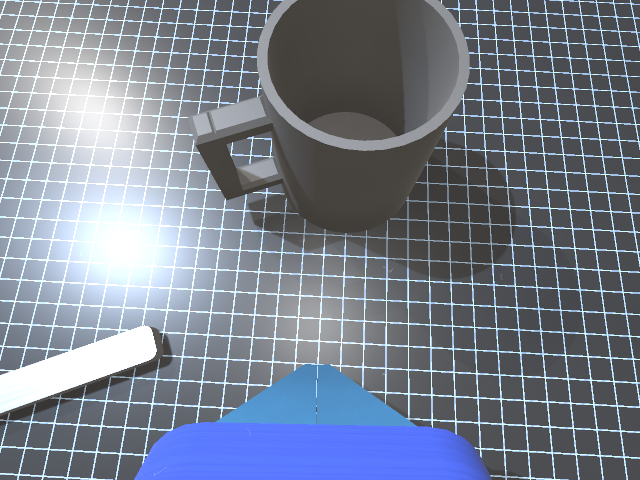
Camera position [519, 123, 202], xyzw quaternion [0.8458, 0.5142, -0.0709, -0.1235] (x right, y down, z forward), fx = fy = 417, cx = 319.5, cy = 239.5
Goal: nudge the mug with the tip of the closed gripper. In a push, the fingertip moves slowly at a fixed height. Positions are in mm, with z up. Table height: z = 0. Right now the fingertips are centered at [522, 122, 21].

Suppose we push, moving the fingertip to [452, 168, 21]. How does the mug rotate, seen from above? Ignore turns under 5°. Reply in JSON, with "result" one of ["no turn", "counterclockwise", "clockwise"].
{"result": "no turn"}

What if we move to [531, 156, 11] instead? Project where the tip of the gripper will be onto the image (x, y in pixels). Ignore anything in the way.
[394, 350]

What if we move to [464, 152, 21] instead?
[316, 219]

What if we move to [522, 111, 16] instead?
[294, 381]

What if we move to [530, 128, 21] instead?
[338, 380]
